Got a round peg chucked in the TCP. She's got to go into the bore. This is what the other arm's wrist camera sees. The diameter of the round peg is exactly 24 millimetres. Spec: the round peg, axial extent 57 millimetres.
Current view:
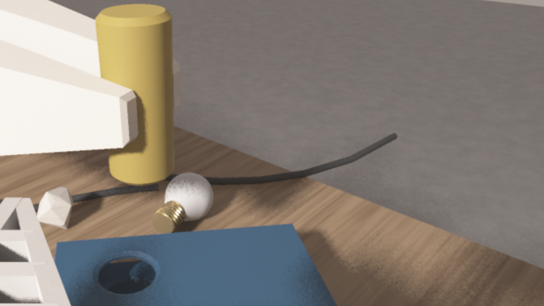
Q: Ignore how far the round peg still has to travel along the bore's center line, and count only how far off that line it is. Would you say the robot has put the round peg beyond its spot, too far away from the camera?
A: Yes
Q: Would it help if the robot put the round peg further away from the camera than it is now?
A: No
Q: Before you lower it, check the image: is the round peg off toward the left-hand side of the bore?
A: No
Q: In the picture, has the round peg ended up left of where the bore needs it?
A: No
